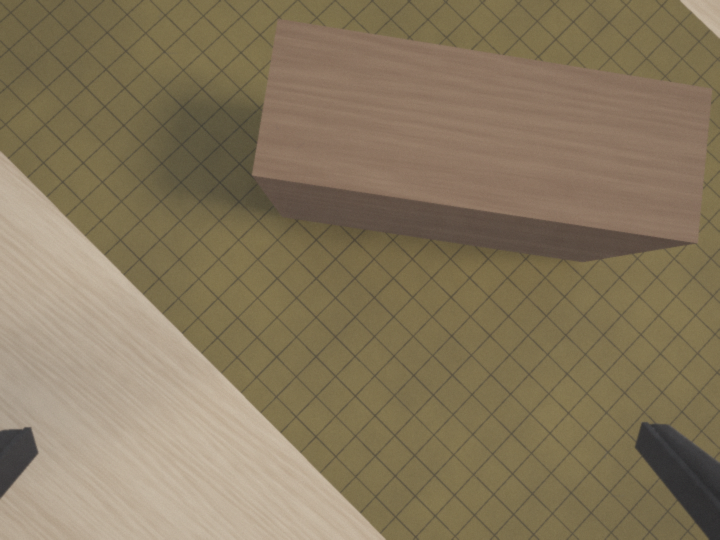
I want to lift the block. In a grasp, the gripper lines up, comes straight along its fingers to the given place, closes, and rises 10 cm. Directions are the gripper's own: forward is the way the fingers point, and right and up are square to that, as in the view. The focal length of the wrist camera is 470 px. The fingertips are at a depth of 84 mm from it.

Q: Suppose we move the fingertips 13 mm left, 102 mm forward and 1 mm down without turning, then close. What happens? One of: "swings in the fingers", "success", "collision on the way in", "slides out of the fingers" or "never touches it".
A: never touches it
